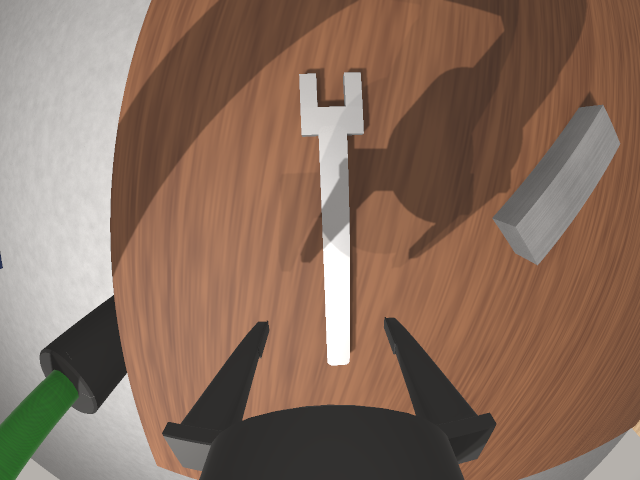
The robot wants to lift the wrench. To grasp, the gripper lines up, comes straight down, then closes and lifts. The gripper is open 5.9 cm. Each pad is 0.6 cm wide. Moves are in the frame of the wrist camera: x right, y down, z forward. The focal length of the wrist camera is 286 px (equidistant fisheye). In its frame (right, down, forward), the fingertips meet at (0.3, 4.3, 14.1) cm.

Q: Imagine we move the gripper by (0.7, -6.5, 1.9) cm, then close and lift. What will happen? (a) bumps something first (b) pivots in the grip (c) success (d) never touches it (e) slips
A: c
